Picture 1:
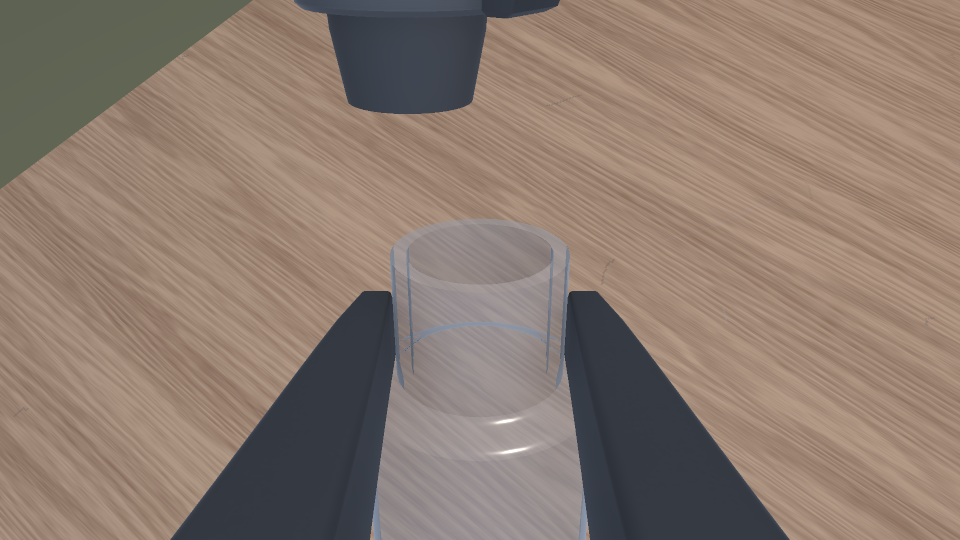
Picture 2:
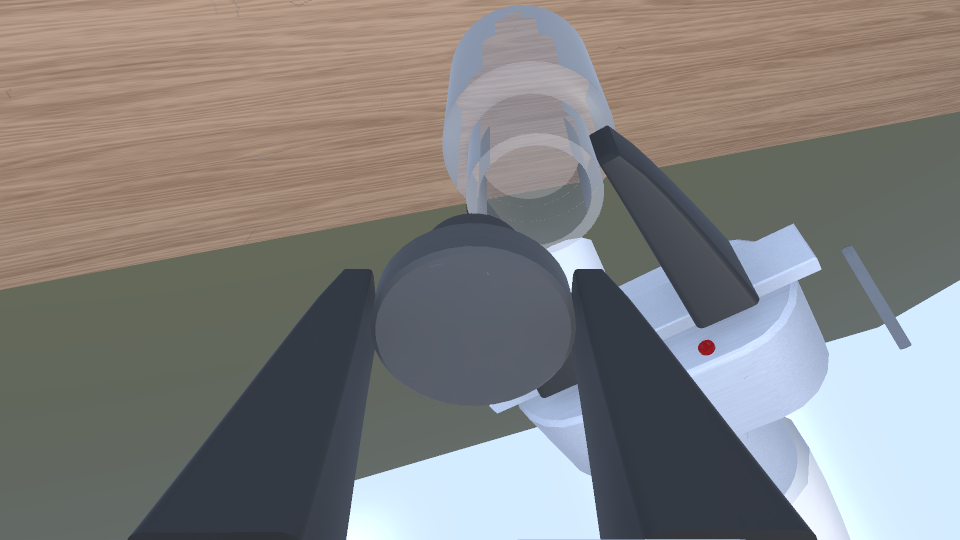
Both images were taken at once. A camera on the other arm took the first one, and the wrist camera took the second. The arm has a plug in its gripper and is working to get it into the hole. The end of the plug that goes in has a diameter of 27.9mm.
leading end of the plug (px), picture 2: (473, 259)
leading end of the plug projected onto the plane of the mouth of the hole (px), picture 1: (416, 235)
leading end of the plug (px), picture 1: (410, 99)
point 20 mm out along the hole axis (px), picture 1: (479, 151)
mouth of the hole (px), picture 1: (479, 251)
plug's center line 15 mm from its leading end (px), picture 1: (407, 14)
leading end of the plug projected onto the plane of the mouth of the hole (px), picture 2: (474, 198)
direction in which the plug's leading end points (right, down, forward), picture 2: [-0.01, -0.56, 0.83]
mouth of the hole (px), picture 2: (534, 197)
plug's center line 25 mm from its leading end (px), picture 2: (473, 331)
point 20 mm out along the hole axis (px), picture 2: (540, 239)
